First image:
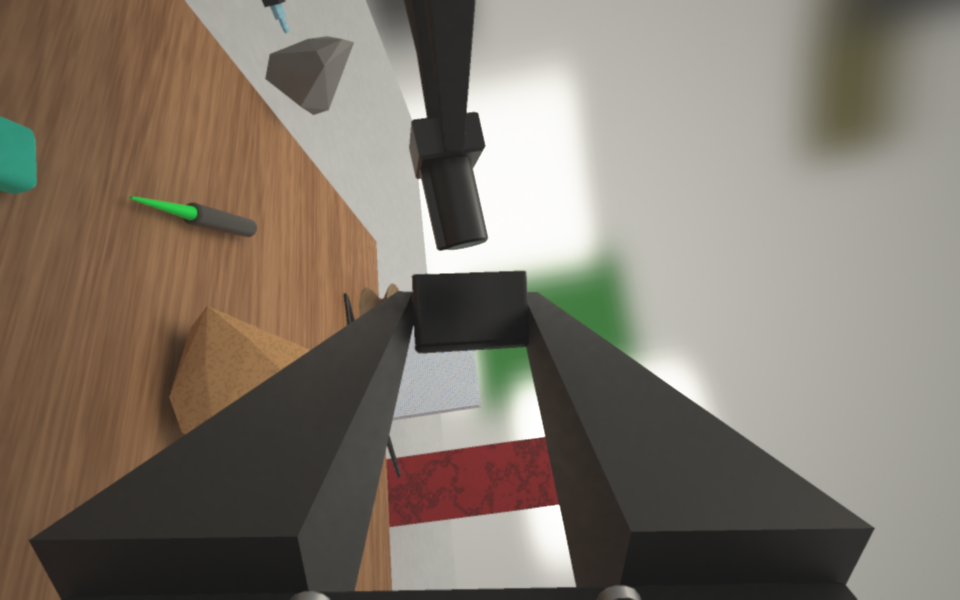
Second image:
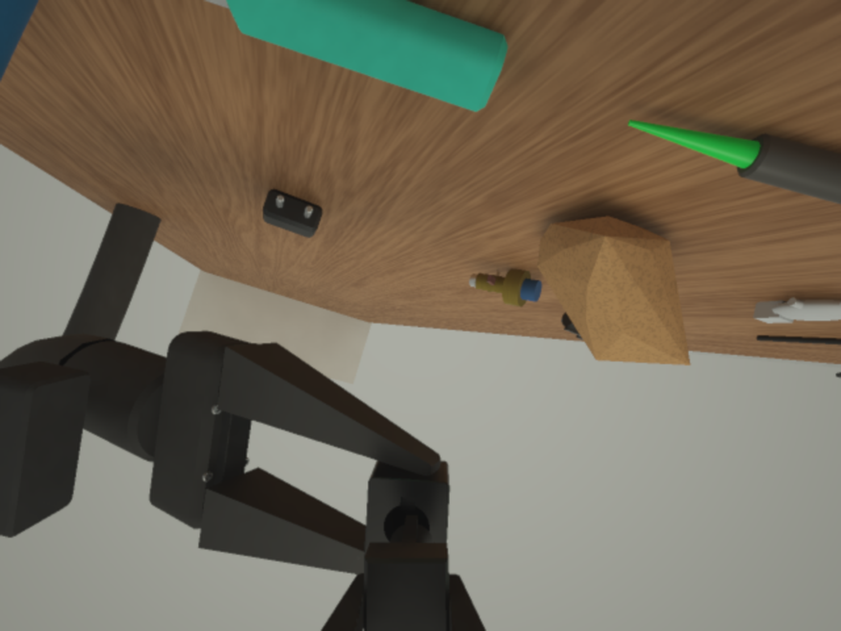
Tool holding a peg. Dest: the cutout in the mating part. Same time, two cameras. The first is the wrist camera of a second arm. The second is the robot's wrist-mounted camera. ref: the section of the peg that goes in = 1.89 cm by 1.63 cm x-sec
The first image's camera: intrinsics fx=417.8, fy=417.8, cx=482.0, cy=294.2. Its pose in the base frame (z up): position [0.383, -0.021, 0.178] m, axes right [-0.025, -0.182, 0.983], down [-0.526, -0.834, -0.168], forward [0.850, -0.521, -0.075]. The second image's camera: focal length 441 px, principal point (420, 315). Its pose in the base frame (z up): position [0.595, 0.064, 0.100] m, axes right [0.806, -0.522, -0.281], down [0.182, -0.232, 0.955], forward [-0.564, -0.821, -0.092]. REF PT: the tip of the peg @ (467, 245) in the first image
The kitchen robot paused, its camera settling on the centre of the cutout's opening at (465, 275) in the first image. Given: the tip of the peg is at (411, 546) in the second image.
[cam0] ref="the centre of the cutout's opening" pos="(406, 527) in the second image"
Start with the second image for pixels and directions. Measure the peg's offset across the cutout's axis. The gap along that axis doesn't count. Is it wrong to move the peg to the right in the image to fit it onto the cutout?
Yes
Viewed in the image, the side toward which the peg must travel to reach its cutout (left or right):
Left
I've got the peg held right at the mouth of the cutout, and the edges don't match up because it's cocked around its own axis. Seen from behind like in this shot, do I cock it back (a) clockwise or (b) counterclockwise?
a
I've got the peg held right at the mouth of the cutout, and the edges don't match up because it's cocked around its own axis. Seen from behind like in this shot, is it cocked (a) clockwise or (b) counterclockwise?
b
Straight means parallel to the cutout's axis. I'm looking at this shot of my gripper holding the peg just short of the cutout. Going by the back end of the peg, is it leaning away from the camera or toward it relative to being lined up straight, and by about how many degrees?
Toward the camera, 10°
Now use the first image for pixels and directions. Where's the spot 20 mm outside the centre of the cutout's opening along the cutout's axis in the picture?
(463, 217)
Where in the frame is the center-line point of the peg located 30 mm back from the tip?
(448, 163)
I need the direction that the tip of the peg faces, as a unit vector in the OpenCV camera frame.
[0.22, 0.98, 0.00]
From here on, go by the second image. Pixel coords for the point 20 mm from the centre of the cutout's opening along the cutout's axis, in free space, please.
(402, 557)
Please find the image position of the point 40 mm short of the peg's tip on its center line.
(406, 601)
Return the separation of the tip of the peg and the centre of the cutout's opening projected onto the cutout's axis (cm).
1.1 cm
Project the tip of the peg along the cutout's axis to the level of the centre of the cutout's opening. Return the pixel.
(413, 531)
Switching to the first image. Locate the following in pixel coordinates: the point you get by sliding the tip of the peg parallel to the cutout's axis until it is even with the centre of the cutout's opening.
(468, 275)
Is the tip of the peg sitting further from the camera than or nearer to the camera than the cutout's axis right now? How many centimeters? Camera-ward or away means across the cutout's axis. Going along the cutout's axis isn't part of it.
further, 0.3 cm
